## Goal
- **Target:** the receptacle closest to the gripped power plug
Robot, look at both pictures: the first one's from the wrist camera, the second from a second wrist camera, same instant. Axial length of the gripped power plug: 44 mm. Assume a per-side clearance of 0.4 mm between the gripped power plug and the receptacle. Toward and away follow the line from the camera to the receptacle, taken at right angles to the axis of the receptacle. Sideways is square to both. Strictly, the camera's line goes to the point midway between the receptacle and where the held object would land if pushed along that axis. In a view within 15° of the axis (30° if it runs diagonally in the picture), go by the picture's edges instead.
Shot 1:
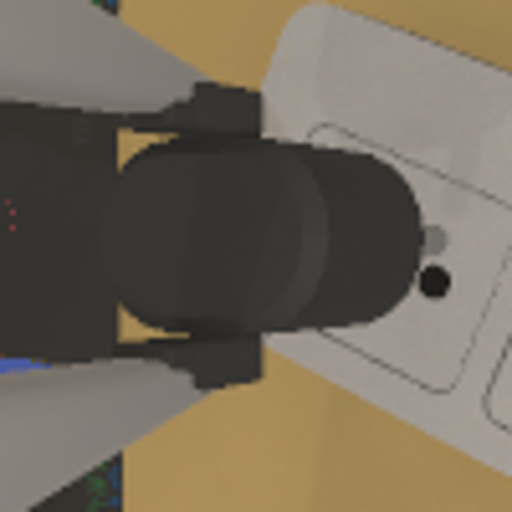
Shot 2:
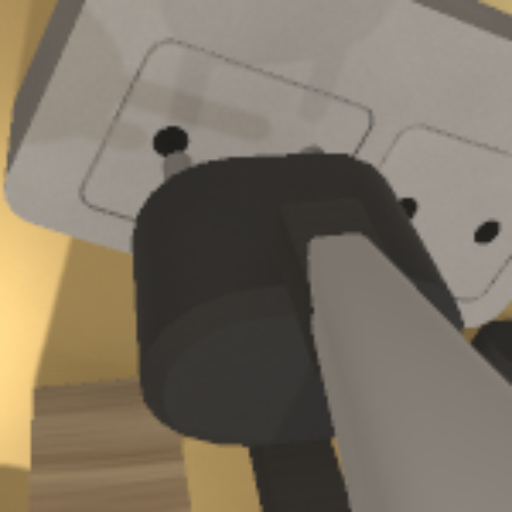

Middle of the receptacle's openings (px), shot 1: (379, 255)
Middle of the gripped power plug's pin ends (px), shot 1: (376, 240)
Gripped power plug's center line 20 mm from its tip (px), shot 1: (303, 238)
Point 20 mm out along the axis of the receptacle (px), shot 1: (314, 259)
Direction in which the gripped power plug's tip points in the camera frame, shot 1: [0.48, 0.01, 0.88]
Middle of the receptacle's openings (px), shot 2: (229, 160)
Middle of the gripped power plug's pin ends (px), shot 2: (244, 160)
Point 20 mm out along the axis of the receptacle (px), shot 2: (257, 242)
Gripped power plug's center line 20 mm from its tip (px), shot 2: (270, 243)
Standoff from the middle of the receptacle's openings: 4 mm
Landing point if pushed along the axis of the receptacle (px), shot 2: (239, 146)
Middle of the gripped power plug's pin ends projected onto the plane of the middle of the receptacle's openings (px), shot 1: (388, 239)

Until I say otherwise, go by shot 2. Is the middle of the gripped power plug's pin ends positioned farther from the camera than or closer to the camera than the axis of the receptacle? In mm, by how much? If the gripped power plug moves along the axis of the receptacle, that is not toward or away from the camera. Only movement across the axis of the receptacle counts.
2 mm closer

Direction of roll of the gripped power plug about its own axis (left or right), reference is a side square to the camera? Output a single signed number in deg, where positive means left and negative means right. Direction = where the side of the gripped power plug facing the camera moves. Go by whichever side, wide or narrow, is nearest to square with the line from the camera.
-18.2

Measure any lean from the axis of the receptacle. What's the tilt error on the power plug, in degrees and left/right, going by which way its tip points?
1.7° right

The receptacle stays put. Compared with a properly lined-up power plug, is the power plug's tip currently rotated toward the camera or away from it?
The tip is rotated 2.0° away from the camera.

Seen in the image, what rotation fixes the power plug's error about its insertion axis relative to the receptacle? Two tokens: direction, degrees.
clockwise 23.3
